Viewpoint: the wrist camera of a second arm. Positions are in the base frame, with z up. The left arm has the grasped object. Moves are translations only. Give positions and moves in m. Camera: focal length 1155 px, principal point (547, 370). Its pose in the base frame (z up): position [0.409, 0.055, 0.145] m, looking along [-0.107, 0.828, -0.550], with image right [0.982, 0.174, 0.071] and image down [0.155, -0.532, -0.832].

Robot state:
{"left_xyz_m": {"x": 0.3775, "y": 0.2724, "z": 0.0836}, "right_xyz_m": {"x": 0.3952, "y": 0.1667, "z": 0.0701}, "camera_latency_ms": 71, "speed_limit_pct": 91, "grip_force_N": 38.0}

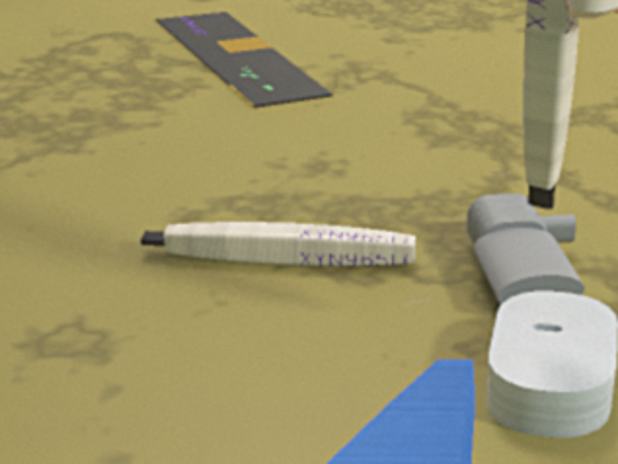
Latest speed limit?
91%
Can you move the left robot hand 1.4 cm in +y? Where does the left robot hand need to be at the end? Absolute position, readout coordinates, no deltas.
{"x": 0.3775, "y": 0.2864, "z": 0.0836}
